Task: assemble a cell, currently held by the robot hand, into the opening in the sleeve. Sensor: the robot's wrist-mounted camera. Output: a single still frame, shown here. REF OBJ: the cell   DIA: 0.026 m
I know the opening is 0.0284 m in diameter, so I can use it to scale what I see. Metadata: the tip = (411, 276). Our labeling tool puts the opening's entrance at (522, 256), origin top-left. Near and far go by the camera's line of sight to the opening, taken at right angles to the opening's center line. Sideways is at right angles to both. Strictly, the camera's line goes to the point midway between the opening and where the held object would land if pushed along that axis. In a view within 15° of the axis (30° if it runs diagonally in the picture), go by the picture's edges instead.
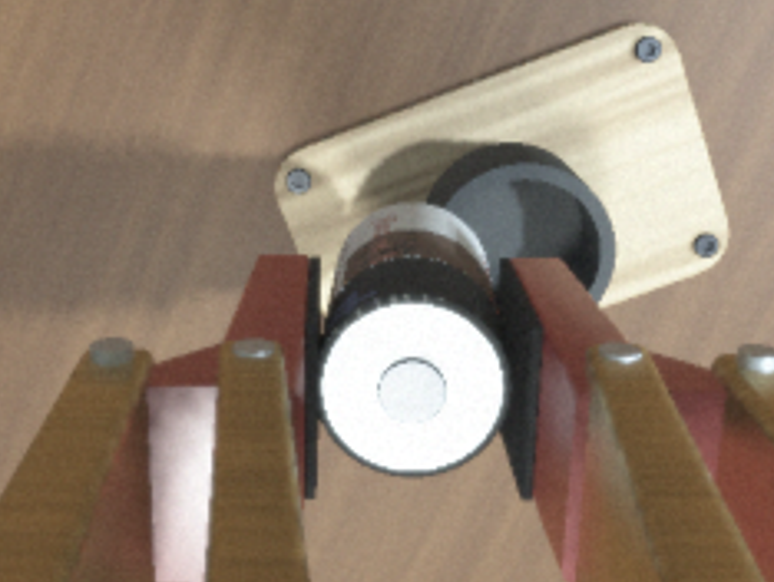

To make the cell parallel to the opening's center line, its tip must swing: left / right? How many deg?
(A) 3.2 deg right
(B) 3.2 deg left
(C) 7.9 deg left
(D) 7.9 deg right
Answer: B

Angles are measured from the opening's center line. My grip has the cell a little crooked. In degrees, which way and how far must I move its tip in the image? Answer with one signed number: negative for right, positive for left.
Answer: 3.2°
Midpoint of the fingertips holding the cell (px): (407, 332)
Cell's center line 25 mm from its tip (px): (411, 325)
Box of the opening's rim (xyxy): [444, 179, 600, 330]
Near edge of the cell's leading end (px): (384, 207)
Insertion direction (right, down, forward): [-0.02, -0.31, 0.95]
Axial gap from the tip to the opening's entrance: 12.0 mm
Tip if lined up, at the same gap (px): (533, 275)
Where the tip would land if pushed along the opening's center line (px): (407, 257)
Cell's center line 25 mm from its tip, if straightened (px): (421, 324)
